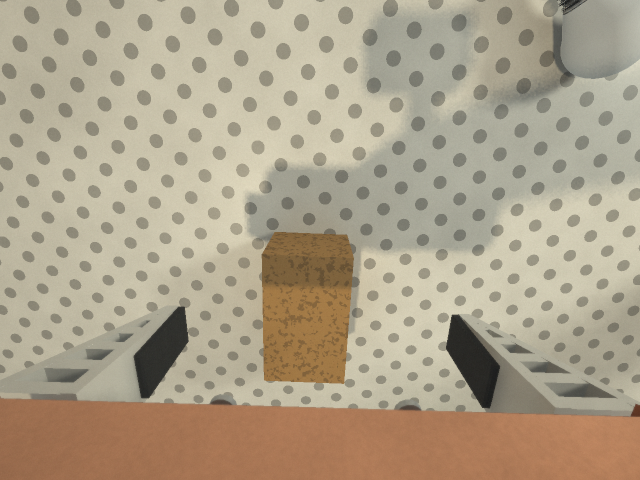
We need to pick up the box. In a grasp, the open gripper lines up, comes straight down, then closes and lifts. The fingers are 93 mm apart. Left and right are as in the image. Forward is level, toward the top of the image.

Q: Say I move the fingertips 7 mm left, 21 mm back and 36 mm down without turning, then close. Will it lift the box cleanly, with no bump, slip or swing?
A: No.
